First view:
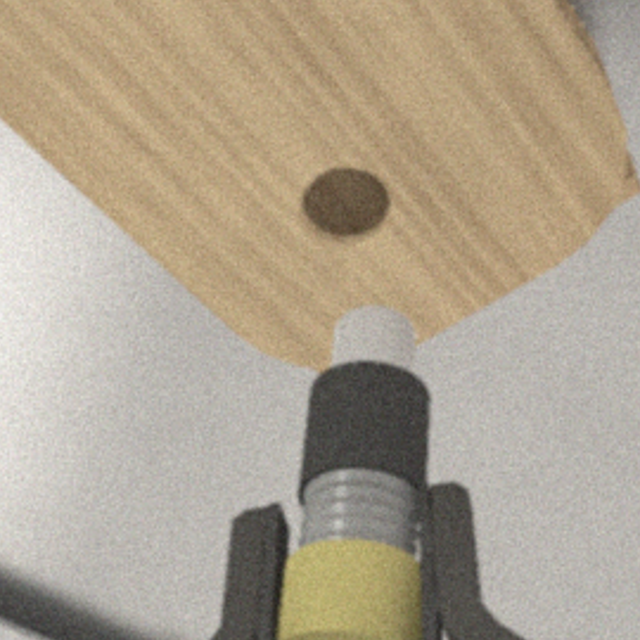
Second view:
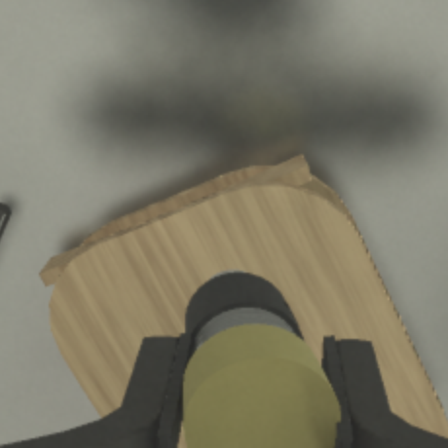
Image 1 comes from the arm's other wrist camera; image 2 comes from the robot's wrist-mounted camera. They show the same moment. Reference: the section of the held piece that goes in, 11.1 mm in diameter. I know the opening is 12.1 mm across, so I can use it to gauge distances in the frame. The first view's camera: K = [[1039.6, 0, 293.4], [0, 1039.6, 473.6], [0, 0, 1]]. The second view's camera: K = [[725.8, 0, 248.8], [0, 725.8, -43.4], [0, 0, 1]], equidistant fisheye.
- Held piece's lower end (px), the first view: [375, 331]
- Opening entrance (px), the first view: [346, 209]
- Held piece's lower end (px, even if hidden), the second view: [232, 299]
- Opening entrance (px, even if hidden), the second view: [243, 327]
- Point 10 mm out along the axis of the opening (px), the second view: [241, 352]
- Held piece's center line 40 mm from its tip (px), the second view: [255, 396]
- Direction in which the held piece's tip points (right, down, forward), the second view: [-0.09, 0.17, 0.98]
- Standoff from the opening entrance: 1.24 cm
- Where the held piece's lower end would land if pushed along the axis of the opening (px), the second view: [235, 270]
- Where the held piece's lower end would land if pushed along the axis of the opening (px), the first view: [374, 276]
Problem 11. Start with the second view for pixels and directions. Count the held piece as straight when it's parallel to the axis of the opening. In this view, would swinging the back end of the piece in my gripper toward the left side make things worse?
No
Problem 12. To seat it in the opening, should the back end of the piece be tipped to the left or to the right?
left
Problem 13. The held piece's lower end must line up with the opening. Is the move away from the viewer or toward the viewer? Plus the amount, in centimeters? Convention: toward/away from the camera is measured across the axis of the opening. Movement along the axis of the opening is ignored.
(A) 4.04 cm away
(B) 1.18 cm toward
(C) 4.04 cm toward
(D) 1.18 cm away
D
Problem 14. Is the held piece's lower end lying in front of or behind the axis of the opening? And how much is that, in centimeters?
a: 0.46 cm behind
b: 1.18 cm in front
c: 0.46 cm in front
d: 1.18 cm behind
b
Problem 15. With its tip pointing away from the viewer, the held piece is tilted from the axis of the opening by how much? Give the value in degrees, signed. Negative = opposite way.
+9.5
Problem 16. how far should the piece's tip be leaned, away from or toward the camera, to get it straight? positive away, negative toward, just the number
-9.5°
